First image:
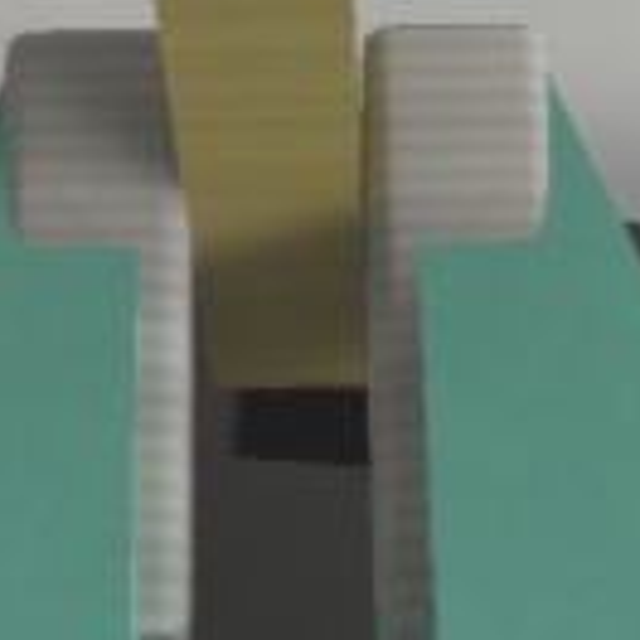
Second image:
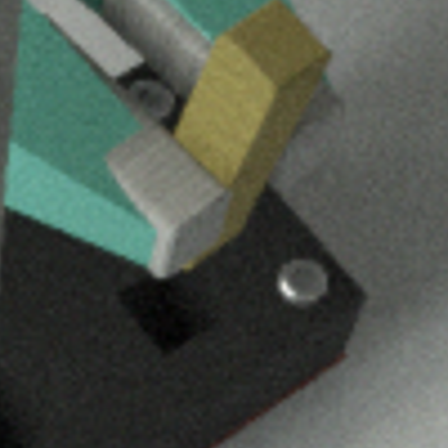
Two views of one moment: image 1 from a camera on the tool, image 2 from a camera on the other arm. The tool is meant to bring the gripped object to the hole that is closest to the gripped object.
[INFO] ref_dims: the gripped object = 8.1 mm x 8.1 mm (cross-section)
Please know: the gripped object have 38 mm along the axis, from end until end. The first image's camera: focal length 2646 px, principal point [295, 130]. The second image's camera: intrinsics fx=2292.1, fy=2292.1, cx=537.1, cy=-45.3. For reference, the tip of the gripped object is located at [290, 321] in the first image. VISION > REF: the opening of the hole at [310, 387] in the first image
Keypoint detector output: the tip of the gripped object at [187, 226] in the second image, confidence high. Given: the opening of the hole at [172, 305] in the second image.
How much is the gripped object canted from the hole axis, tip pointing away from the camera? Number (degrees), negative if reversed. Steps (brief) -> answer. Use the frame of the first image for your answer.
If it were straight, the gripped object would be seen about 22° from end-on
It's seen about 27° from end-on
Its tail end leans 27 - 22 = 5° further from the camera, so its tip points nearer to the camera
Final answer: -5
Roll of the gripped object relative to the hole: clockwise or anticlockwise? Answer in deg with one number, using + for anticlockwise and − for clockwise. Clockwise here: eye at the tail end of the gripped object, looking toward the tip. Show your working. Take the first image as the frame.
Across its tip, its midline runs from [223, 323] to [357, 319]
Matched to the hole, that would run from [224, 318] to [357, 325]
So it's rolled about 5° anticlockwise
Final answer: 5
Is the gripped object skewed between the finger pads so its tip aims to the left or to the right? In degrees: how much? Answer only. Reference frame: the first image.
right, 2°
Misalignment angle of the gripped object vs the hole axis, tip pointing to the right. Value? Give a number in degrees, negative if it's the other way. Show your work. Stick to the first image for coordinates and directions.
Tip at [290, 321]
20 mm back along its center line: [272, 122]
If it were straight, that would be at [286, 154]
The difference has a component of 14.1 px to the left
At about 21.71 px/mm, that's 14.1 / 21.71 = 0.6 mm
Its tail end leans asin(0.6 / 20) = 2° that way, so its tip points to the right
Final answer: 2
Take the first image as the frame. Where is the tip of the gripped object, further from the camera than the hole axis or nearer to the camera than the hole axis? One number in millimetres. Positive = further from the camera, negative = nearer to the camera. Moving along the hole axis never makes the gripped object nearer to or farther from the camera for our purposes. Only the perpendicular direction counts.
-1.7
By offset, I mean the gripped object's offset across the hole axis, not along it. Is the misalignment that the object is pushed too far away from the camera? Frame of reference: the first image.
No
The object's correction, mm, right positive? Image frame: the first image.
1.1 mm
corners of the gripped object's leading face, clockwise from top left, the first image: [223, 264], [356, 260], [359, 380], [223, 384]
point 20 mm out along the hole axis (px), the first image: [310, 245]
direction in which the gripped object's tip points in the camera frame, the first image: [0.04, 0.52, 0.85]
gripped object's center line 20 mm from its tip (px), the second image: [231, 136]
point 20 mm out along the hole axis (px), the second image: [199, 215]
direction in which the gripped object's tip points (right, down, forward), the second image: [-0.34, 0.55, 0.76]
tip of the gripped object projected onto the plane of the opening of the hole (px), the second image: [169, 289]
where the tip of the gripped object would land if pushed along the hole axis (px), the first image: [292, 415]
